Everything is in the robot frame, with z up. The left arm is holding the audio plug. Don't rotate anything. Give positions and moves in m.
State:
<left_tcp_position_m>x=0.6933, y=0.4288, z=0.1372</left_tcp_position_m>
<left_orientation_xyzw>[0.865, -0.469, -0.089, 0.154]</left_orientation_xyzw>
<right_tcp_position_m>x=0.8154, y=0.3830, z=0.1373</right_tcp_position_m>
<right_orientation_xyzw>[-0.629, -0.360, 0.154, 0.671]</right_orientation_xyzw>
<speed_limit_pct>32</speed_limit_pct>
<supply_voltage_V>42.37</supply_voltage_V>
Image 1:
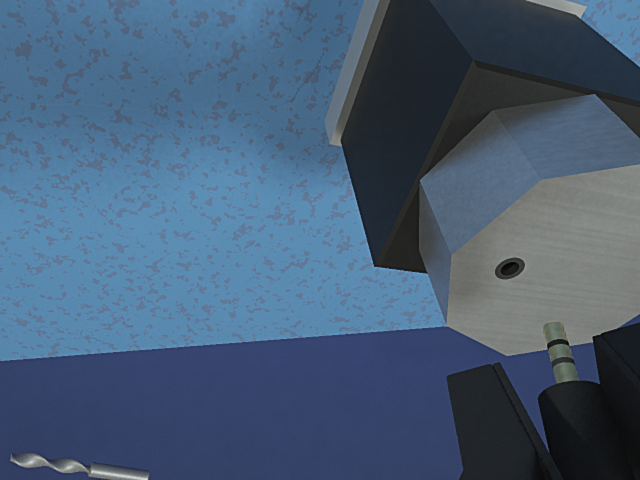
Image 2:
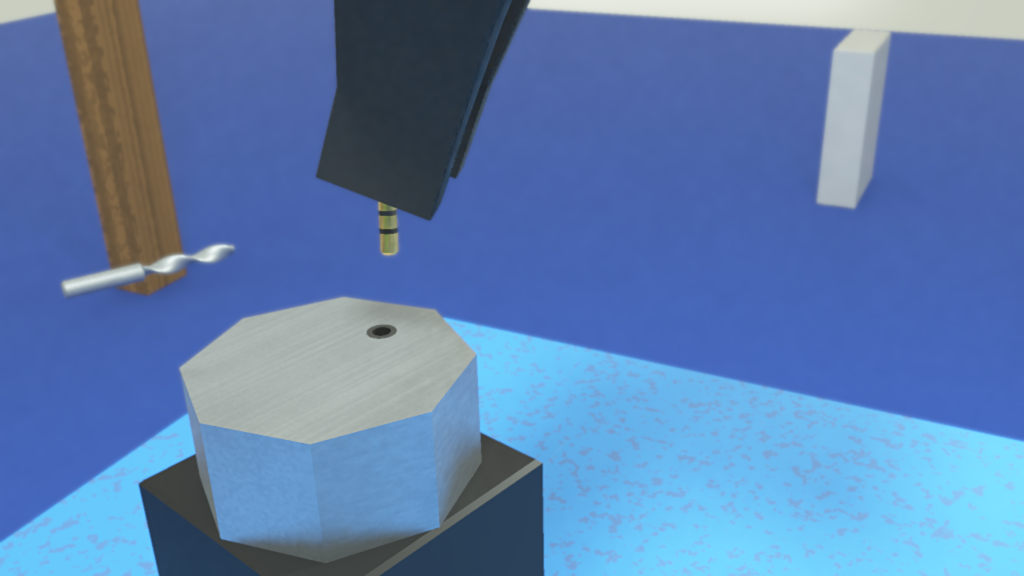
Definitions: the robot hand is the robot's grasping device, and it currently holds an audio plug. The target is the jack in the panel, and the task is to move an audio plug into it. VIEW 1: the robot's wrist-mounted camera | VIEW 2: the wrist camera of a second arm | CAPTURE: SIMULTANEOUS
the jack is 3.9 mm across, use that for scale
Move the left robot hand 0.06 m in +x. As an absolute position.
x=0.7533, y=0.4288, z=0.1372
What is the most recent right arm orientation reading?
[-0.629, -0.360, 0.154, 0.671]
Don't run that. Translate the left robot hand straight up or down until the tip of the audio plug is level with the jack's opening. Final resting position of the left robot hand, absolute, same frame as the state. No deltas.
x=0.6933, y=0.4288, z=0.1194
